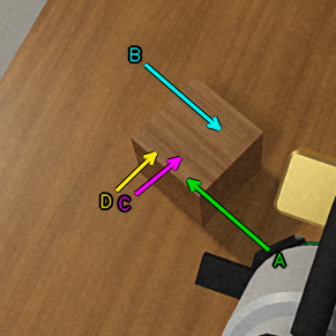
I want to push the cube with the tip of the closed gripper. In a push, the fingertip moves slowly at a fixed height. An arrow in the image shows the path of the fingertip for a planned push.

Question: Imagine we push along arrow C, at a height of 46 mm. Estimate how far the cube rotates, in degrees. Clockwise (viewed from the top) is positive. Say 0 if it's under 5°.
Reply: 0
